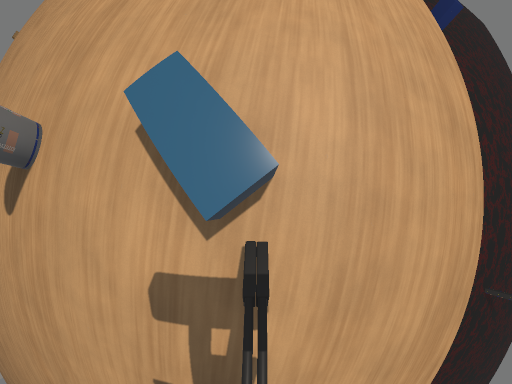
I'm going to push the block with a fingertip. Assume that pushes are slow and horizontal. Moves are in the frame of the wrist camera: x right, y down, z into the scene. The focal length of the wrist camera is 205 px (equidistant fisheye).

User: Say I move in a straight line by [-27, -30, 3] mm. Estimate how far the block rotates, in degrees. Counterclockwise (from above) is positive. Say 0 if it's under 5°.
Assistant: -10
